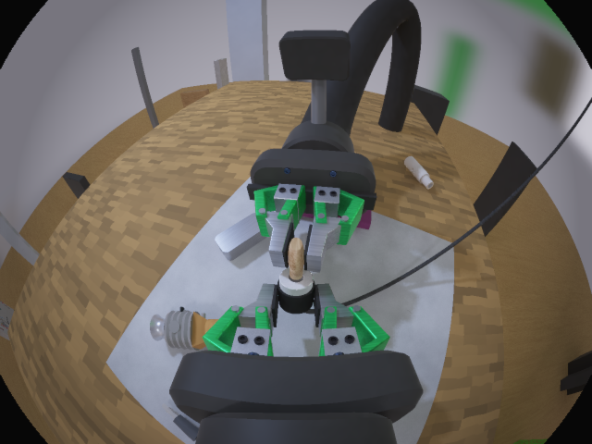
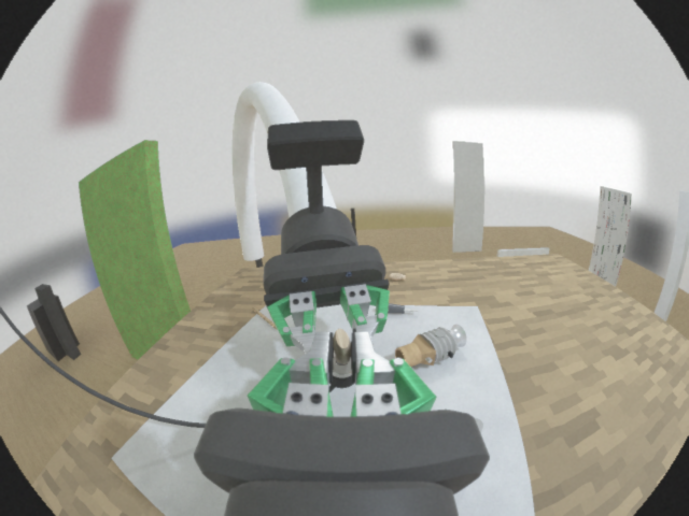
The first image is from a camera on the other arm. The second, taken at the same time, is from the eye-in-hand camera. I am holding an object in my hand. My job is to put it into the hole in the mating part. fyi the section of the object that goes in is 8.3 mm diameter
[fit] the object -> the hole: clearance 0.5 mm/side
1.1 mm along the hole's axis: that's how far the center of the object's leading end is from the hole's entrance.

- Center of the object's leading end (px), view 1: (296, 275)
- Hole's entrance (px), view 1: (296, 277)
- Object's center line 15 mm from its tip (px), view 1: (296, 257)
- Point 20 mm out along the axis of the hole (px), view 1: (296, 252)
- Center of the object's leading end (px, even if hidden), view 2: (342, 357)
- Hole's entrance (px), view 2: (342, 358)
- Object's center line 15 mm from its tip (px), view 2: (342, 346)
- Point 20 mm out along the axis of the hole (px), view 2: (342, 343)
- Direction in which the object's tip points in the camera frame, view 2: [-0.01, 0.76, 0.65]
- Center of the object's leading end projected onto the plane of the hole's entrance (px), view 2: (342, 358)
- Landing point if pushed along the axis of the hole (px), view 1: (296, 277)
